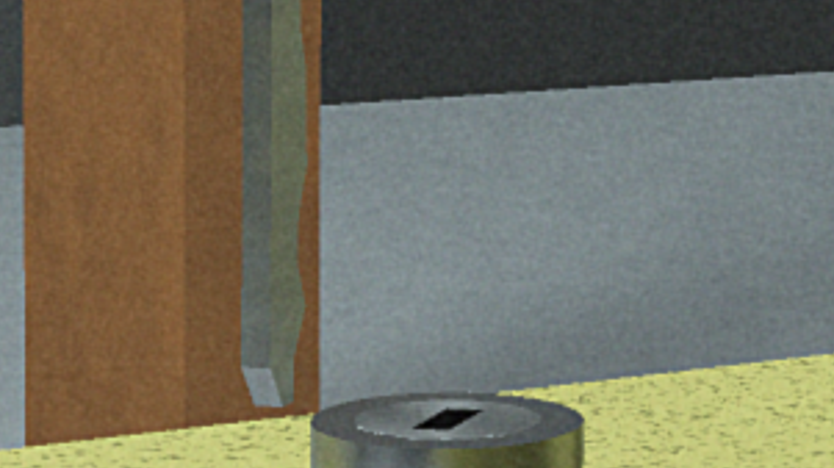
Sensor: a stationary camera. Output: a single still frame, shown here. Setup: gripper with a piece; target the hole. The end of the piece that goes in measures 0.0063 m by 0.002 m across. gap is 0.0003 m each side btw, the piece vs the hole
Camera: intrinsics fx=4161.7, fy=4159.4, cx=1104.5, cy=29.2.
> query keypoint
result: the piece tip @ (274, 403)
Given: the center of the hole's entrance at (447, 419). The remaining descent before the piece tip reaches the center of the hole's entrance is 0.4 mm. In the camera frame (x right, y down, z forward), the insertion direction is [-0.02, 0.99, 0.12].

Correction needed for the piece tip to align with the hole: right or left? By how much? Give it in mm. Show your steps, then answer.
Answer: Lower end at (274, 403), hole at (447, 419)
Gap along the axis ≈ 0.4 mm
Pushed straight in, it lands at (274, 409)
Its miss has a component of 173.8 px left
Scale that way ≈ 15.22 px/mm
Offset = 173.8 / 15.22 = 11.4 mm
=> 11.4 mm right
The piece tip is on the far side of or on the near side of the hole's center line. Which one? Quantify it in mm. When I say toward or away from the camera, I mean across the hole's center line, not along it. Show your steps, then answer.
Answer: Lower end at (274, 403), hole at (447, 419)
Gap along the axis ≈ 0.4 mm
Pushed straight in, it lands at (274, 409)
Its miss has a component of 12.8 px to the far side
Scale that way ≈ 3.12 px/mm
Offset = 12.8 / 3.12 = 4.1 mm
=> 4.1 mm to the far side
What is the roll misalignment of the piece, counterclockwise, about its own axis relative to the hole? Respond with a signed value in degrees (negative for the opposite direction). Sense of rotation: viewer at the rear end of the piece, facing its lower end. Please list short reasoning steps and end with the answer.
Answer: Across its lower end, its midline runs from (259, 402) to (288, 404)
Matched to the hole, that would run from (259, 402) to (288, 404)
So it's rolled about 0°
=> 0
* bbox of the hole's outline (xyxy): [410, 408, 484, 431]
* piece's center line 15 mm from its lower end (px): (274, 182)
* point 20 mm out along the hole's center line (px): (449, 122)
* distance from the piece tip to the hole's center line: 12.1 mm
